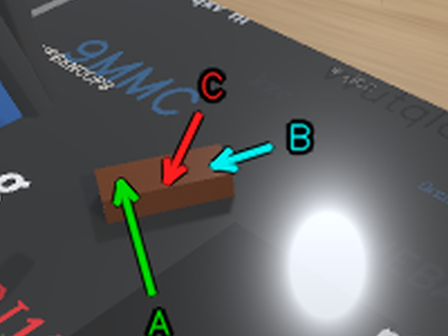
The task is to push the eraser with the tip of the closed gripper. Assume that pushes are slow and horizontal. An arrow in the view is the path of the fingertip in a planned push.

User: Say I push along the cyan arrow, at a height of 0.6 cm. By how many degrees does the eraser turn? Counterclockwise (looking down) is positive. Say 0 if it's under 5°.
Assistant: 0
